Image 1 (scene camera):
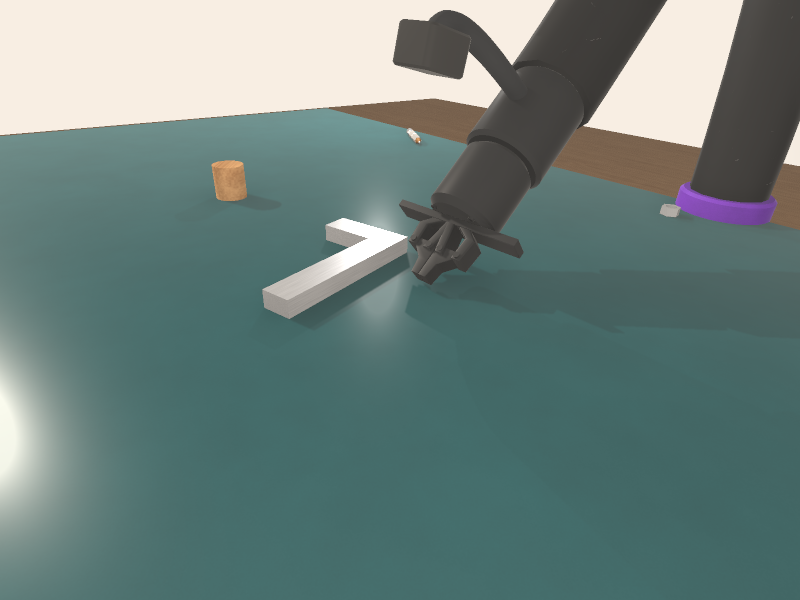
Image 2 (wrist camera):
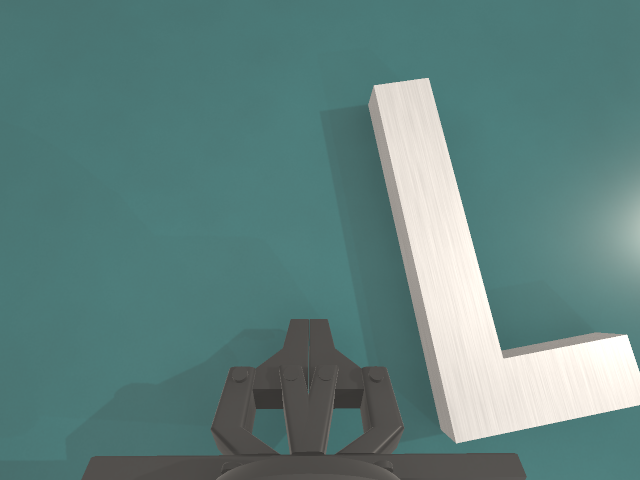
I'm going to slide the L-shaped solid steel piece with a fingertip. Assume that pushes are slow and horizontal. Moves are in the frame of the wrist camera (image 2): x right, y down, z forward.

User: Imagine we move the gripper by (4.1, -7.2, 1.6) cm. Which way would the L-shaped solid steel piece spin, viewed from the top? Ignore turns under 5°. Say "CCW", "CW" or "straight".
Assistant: CW
